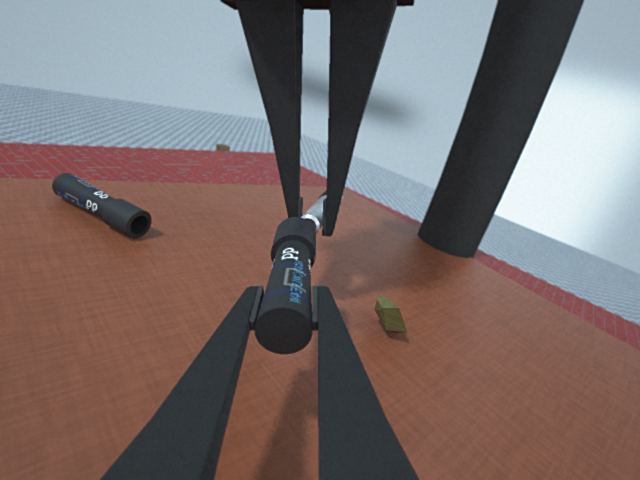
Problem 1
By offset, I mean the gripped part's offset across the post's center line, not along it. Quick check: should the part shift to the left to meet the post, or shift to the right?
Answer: It should shift to the right.
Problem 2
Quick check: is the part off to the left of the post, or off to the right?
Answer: It's off to the left.
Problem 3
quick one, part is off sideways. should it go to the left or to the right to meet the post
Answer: to the right
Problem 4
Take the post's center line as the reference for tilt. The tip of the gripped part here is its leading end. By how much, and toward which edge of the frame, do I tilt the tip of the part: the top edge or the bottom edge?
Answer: 6° toward the bottom edge
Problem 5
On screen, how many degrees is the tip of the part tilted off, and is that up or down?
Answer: 6°, up
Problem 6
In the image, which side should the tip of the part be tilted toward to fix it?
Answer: Right
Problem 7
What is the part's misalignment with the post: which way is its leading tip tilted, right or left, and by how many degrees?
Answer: Left, 12 degrees
